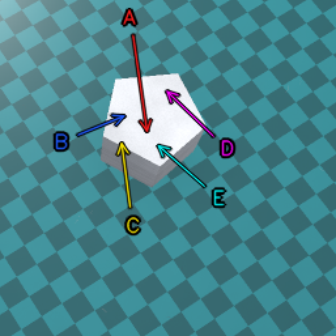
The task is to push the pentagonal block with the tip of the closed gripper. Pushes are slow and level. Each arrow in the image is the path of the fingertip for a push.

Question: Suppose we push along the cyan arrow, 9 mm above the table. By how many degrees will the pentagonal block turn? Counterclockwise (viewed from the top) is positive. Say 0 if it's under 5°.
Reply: 0
